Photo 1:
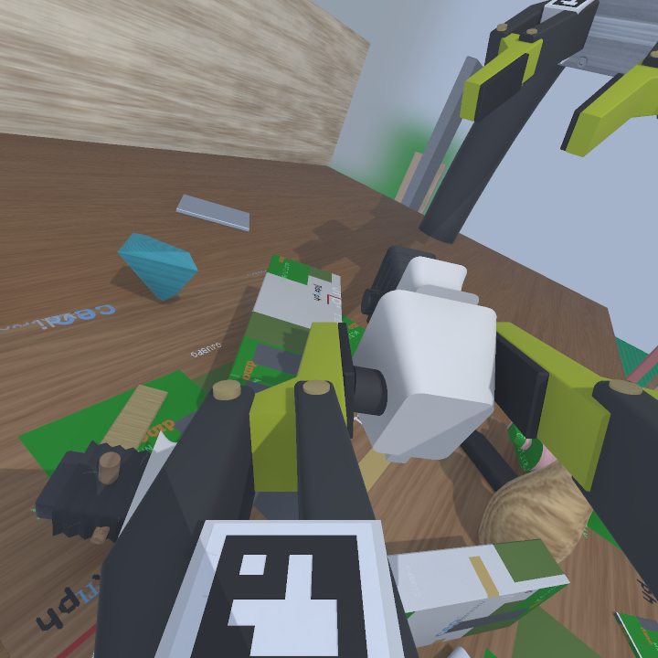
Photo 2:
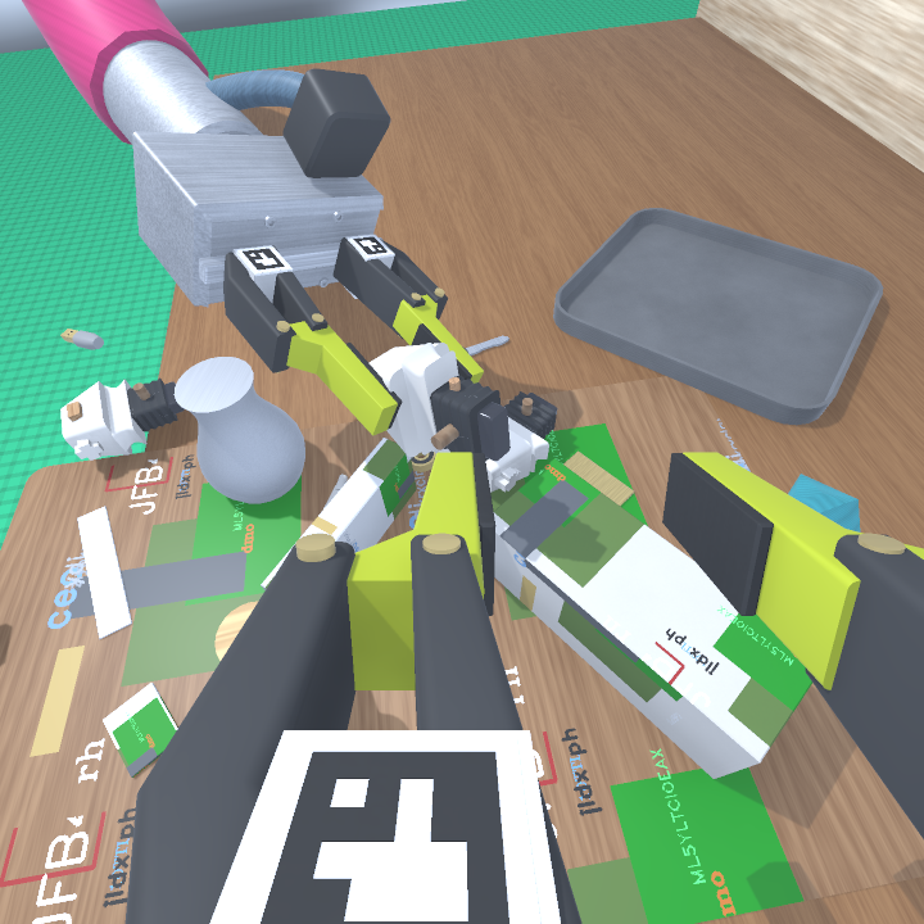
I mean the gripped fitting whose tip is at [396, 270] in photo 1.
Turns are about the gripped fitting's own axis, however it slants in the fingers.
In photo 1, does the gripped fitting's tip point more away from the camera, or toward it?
Away
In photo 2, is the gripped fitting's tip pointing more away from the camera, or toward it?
Toward
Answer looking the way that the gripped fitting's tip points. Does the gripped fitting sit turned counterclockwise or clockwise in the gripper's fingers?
Clockwise
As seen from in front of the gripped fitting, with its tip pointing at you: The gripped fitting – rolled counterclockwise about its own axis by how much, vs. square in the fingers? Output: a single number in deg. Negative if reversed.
14
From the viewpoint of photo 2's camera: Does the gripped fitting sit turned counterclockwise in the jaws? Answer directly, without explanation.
Yes
